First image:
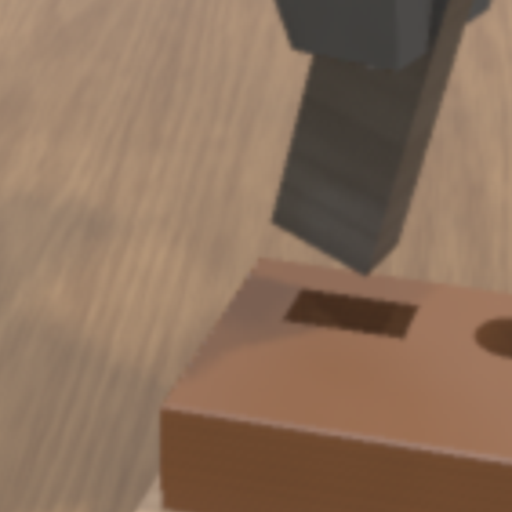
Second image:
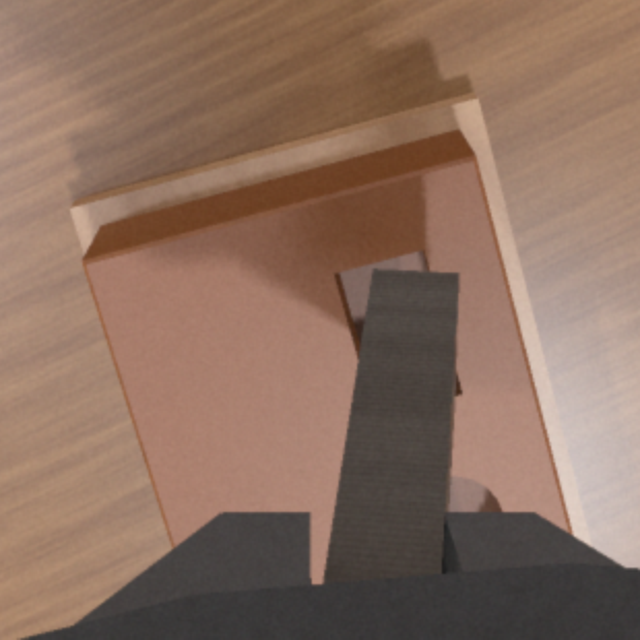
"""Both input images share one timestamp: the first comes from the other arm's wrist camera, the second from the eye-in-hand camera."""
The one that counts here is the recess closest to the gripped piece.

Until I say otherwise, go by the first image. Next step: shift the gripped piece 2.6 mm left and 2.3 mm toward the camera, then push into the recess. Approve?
Not yet. That move goes the wrong way. Swing the gripped piece's back end 11° left and 15° away from the camera, pivoting on its tip. Roll it 15° counterclockwise, as seen from its back end. Shift the gripped piece 2.6 mm right and 2.3 mm toward the camera. Then guide it straight in.
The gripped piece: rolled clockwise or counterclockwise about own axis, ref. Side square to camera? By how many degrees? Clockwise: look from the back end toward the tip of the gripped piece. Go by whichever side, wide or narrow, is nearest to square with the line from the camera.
clockwise, 21°
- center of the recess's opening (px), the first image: (351, 313)
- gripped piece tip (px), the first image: (333, 237)
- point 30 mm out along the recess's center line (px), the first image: (359, 91)
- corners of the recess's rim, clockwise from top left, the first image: (301, 288), (420, 305), (403, 339), (281, 320)
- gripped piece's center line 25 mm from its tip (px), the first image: (377, 79)
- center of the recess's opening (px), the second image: (399, 334)
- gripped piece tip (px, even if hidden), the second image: (415, 332)
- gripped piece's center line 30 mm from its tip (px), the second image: (391, 566)
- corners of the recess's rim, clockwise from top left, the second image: (333, 274), (424, 249), (463, 394), (374, 417)
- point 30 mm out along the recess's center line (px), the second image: (425, 458)
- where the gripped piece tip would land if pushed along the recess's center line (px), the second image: (407, 302)
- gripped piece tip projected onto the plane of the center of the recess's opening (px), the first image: (331, 303)
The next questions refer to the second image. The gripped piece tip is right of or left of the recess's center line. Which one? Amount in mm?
right, 1.6 mm
